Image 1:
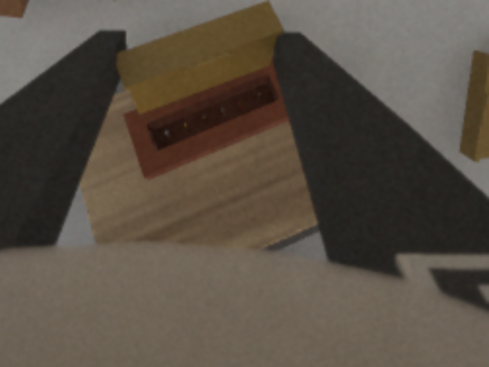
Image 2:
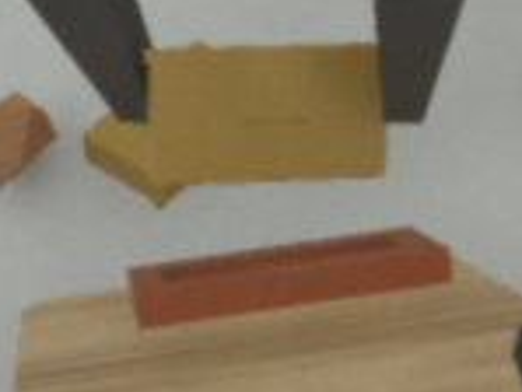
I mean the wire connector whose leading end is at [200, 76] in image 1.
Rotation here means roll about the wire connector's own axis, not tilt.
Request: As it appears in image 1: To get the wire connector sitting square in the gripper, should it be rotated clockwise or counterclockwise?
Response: clockwise
